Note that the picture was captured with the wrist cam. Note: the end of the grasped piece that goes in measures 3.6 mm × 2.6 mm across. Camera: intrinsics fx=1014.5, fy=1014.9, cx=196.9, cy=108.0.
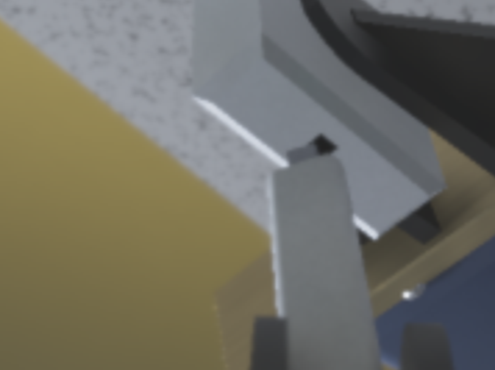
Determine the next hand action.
Swing the grasped piece's rear end 2 degrees away from the camera, pivoting on its leading end. Turn it 25 degrees counterclockwise, as seen from its rear end. Shift the grasped piece 1.8 mm right and 2.5 mm away from the camera. Then push it straight in.
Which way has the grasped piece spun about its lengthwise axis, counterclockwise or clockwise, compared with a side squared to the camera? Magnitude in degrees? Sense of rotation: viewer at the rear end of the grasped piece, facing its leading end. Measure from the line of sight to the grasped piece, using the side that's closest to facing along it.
Unclear from this view: probably between 3 degrees counterclockwise and 32 degrees counterclockwise. I'd look again from closer, or from another side.
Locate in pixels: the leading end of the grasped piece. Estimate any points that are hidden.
(303, 154)
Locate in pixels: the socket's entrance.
(318, 150)
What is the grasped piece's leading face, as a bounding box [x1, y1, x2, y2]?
[286, 142, 321, 167]
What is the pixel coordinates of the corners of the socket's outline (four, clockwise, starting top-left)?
(298, 152), (321, 134), (337, 147), (314, 166)
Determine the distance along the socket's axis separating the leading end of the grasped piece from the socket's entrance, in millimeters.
3.9 mm
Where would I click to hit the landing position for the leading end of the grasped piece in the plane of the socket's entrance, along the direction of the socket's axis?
(301, 136)
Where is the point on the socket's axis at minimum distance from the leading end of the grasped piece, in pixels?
(320, 168)
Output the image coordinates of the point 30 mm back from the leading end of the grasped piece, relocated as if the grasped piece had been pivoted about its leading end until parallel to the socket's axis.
(327, 336)
